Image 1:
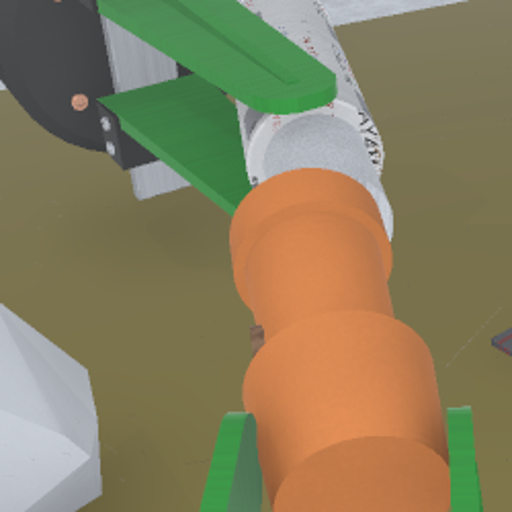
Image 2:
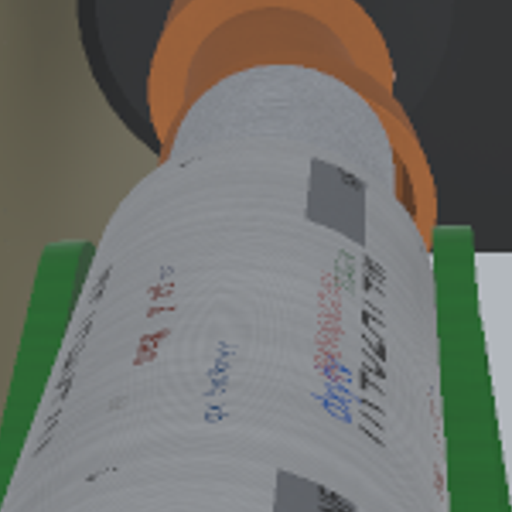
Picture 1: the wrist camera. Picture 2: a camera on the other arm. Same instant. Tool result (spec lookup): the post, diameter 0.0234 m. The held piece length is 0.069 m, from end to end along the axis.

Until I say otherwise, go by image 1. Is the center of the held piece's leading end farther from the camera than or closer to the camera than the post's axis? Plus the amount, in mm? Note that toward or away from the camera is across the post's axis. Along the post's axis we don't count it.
2.0 mm closer
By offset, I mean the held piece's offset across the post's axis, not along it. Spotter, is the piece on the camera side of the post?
Yes
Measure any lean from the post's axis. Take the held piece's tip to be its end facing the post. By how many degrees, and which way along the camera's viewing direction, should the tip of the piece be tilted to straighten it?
7.1° away from the camera
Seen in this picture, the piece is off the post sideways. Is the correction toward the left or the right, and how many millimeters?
Toward the right, 5.7 mm
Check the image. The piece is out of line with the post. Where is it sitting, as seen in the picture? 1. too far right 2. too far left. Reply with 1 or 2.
2
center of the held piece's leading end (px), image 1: [306, 232]
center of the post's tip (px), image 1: [335, 228]
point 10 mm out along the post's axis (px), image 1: [342, 253]
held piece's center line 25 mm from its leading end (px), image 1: [323, 313]
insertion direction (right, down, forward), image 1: [-0.15, -0.46, 0.88]
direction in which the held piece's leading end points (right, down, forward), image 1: [-0.16, -0.56, 0.81]
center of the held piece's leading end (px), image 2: [298, 216]
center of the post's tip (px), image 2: [282, 171]
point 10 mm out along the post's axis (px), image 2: [286, 138]
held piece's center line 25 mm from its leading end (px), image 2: [281, 138]
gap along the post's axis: 2.0 mm
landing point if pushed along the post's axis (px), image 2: [297, 223]
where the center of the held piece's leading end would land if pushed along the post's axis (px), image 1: [304, 227]
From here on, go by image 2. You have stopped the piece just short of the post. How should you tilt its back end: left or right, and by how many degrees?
Right, 7.0°
